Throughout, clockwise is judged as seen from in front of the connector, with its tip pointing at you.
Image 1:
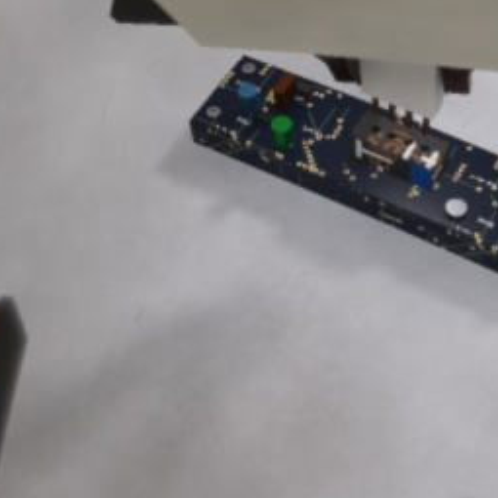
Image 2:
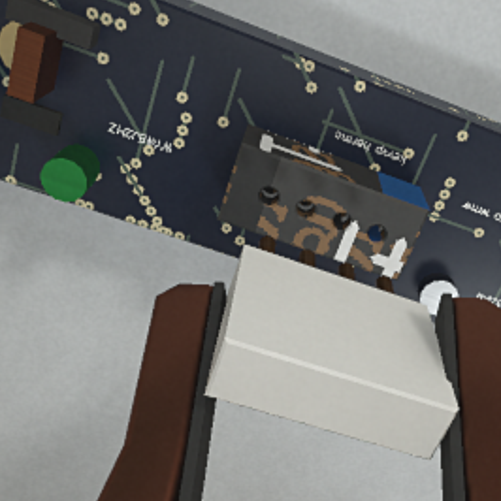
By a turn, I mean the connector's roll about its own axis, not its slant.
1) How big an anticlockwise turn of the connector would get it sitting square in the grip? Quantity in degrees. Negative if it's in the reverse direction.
-18

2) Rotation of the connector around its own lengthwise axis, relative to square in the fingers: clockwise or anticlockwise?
anticlockwise
